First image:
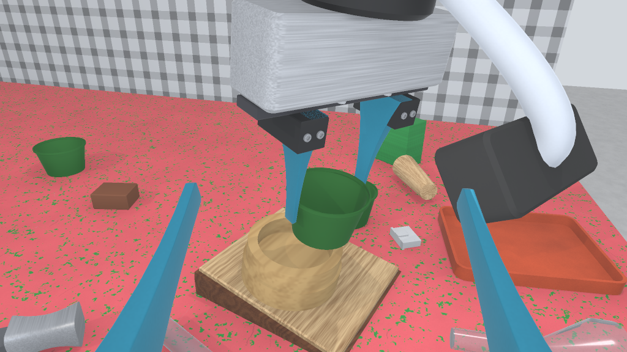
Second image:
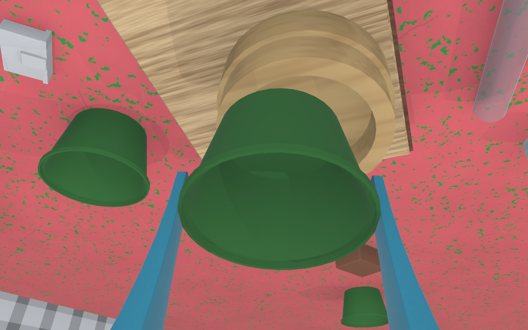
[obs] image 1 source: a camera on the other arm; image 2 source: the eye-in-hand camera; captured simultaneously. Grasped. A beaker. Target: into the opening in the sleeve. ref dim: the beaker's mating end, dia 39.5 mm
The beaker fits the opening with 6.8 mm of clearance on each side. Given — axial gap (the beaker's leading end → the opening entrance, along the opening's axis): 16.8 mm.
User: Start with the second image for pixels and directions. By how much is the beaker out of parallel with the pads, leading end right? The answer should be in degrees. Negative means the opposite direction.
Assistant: 0

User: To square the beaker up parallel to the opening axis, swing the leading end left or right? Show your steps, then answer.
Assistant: Leading end at (279, 138)
30 mm back along its center line: (278, 213)
If it were straight, that would be at (274, 212)
The difference has a component of 3.5 px right
At about 3.68 px/mm, that's 3.5 / 3.68 = 1.0 mm
Its tail end leans asin(1.0 / 30) = 2° that way, so its leading end points left
Answer: right

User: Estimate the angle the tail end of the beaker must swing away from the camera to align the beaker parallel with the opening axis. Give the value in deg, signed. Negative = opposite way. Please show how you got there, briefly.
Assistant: If it were straight, the beaker would be seen about 42° from end-on
It's seen about 43° from end-on
Its tail end leans 43 - 42 = 1° away from the camera, so its leading end points towards the camera
Answer: -1

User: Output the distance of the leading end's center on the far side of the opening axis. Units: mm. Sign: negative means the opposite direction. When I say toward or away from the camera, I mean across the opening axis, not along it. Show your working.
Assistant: The second image: leading end at (279, 138), opening at (303, 136)
The first image: leading end at (321, 229), opening at (295, 241)
Let g be the gap along the axis, d the offset away from the second image's camera, and s the offset to the right in the second image
s ≈ -8.4 mm
In the second image it looks 0.8 mm out along the axis: 0.66 g + 0.75 d + 0.03 s = 0.8
In the first image it looks 15.4 mm across the axis (right is positive): -0.7 d - 0.72 s = 15.4
Solving: g = 16.8 mm, d = -13.4 mm
Answer: -13.4
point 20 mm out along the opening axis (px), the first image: (300, 218)
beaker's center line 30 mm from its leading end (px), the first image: (328, 192)
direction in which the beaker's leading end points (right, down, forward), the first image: [-0.13, 0.85, 0.51]
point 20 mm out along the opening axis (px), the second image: (303, 174)
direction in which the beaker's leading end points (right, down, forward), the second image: [0.04, -0.73, 0.69]
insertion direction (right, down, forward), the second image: [0.07, -0.71, 0.70]
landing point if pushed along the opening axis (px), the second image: (281, 106)
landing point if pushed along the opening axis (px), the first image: (317, 248)

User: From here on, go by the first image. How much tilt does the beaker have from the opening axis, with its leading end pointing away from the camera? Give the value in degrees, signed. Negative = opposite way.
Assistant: 1

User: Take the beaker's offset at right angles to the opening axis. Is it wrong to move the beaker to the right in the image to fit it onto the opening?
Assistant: Yes

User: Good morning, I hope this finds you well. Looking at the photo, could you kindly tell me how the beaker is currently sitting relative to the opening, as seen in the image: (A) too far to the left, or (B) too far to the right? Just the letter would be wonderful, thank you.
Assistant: B
